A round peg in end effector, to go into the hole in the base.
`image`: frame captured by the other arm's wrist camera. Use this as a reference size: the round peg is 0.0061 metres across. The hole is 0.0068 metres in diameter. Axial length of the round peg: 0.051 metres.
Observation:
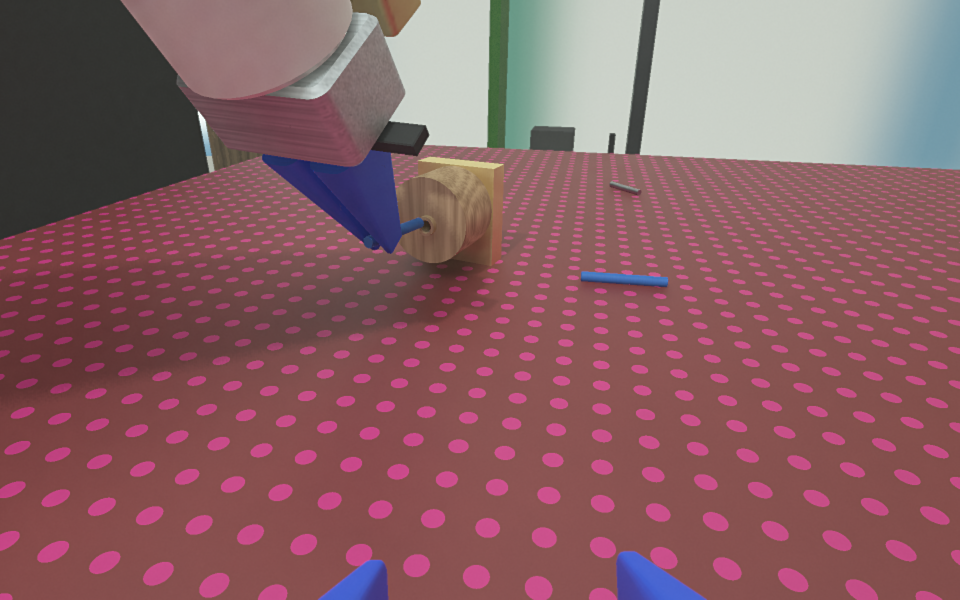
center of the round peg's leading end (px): (419, 222)
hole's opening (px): (424, 226)
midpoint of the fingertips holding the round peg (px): (387, 243)
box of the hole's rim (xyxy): [419, 220, 429, 232]
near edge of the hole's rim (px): (429, 224)
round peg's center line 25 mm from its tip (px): (395, 231)
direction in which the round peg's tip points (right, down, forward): [0.42, -0.31, 0.85]
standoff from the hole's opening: 2 mm
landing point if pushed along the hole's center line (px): (420, 221)
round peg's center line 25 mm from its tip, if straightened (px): (395, 234)
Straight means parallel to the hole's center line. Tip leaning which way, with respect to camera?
Away from the camera.
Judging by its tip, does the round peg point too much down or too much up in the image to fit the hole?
down
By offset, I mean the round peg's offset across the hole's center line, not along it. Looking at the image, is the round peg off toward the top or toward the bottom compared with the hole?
It's off toward the top of the image.
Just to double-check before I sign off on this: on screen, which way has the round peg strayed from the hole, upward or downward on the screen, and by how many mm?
Upward, 3 mm
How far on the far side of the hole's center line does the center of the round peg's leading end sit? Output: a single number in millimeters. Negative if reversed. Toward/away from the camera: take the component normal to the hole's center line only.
+1
